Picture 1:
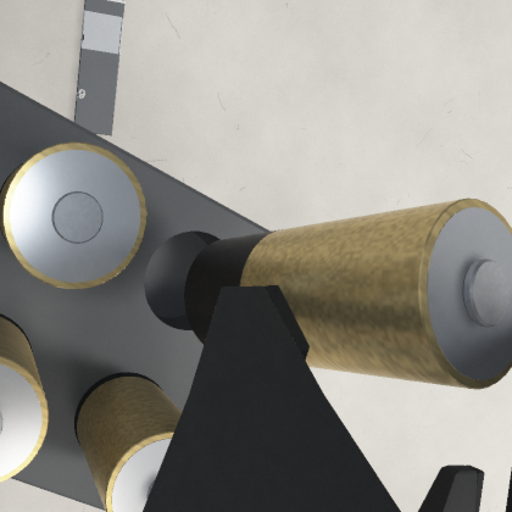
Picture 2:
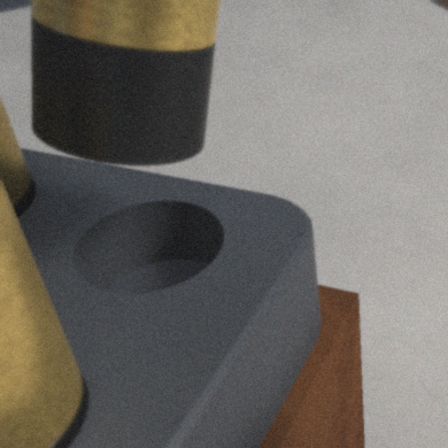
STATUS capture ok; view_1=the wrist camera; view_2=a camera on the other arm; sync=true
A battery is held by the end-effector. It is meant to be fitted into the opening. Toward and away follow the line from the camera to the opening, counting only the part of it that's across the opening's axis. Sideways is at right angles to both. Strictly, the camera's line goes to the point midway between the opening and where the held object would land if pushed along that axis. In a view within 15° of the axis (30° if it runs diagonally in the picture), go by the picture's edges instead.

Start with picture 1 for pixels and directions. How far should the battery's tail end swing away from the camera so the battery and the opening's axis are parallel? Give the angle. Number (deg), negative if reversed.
-9
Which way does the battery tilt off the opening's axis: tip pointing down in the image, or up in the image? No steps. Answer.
down
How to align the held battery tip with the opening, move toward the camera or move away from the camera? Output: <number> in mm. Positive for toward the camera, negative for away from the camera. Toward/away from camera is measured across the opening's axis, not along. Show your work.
Picture 1: tip at [231, 297], opening at [192, 281]
Picture 2: tip at [121, 135], opening at [149, 243]
Let g be the gap along the axis, d the offset away from picture 1's camera, and s the offset downward in picture 1
s ≈ -0.1 mm
In picture 1 it looks 9.2 mm out along the axis: 0.41 g + 0.91 d = 9.2
In picture 2 it looks 17.7 mm out along the axis: 0.81 g - 0.36 d - 0.47 s = 17.7
Solving: g = 21.9 mm, d = 0.2 mm
=> 0.2
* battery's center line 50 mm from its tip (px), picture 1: [481, 293]
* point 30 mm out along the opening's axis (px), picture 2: [107, 89]
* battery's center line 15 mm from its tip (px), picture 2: [126, 40]
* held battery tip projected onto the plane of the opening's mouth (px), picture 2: [150, 243]
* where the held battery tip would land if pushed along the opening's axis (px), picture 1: [192, 281]
